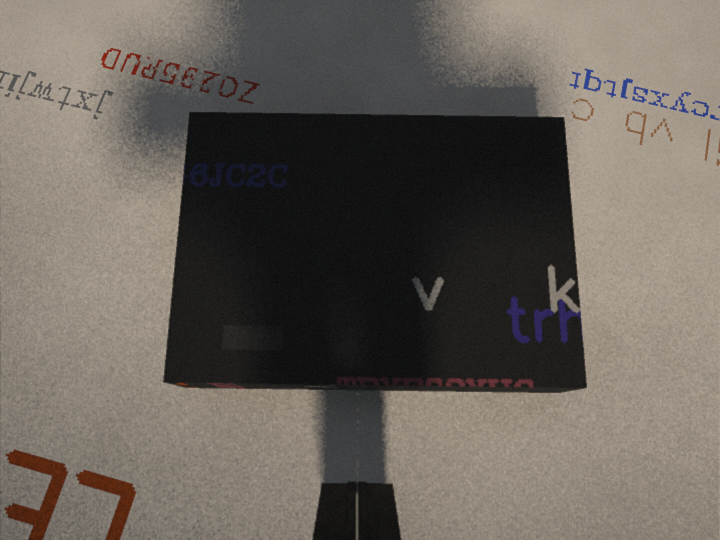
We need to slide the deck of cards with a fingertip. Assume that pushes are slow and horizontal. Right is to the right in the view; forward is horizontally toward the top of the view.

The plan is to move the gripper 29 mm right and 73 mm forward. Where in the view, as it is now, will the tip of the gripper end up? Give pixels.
(470, 210)

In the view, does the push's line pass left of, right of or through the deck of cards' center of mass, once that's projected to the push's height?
Right of it

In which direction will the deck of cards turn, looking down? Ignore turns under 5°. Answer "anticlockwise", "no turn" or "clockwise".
anticlockwise
